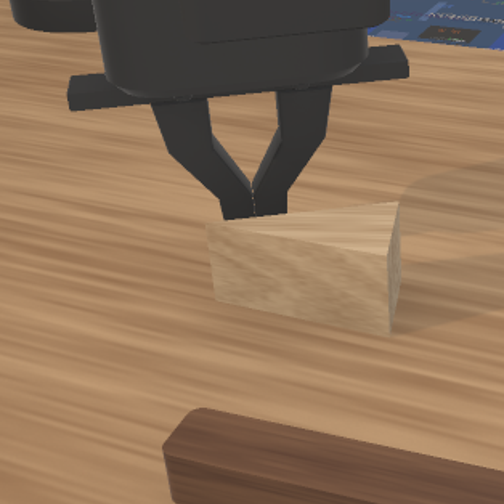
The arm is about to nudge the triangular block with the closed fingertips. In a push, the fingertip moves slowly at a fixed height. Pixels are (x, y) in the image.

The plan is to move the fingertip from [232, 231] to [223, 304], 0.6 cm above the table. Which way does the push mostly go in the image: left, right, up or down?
down

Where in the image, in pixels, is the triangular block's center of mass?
[332, 266]

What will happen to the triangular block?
It slides, and turns counterclockwise by about 30° (seen from above).
